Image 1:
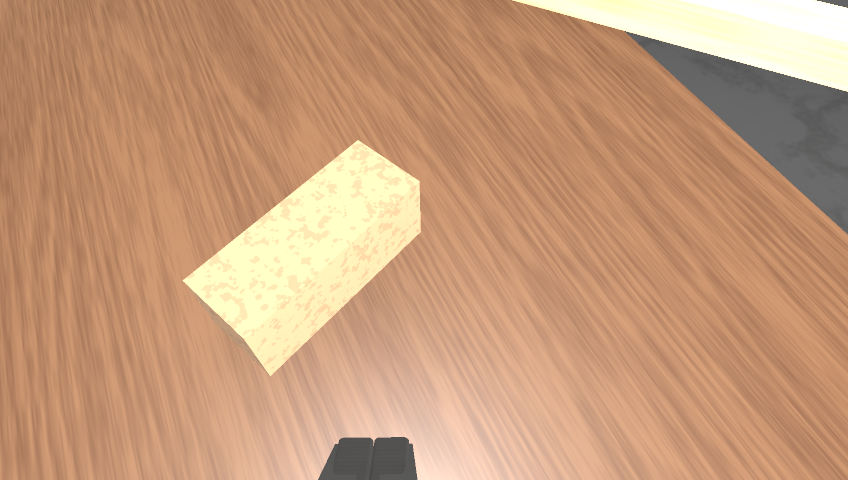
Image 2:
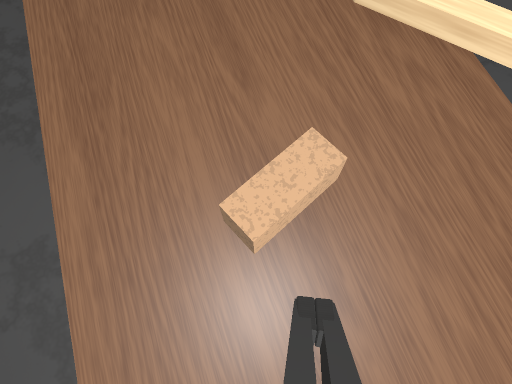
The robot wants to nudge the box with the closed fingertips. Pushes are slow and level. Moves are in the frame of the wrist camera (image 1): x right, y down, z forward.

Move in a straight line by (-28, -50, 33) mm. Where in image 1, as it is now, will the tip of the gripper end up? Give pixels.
(289, 240)

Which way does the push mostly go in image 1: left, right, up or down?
up

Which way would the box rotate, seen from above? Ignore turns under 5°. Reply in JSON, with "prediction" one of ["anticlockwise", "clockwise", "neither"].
{"prediction": "clockwise"}
